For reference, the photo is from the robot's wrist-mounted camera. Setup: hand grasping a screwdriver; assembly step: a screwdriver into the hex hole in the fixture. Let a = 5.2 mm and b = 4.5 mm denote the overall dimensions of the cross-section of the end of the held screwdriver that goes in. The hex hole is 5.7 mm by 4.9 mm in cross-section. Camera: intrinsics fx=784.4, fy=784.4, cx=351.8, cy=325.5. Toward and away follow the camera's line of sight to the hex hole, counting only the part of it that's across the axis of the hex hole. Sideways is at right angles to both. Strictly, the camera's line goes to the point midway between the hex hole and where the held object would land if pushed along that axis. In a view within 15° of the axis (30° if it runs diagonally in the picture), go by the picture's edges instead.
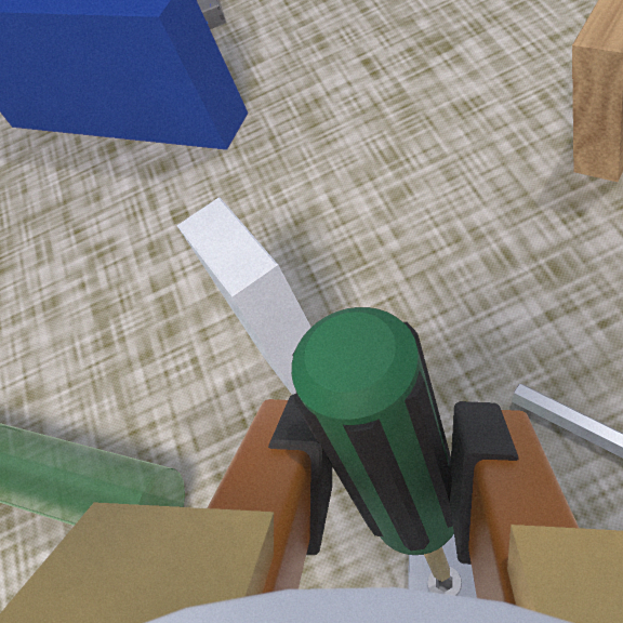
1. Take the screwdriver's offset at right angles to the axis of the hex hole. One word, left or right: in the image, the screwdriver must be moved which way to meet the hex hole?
left

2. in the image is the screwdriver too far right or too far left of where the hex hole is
too far right

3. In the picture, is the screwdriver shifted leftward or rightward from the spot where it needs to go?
It's shifted rightward.

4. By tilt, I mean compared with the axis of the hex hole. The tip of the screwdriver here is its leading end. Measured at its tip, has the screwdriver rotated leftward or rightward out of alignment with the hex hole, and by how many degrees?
Leftward, 2°

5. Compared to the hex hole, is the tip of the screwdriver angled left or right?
Left.
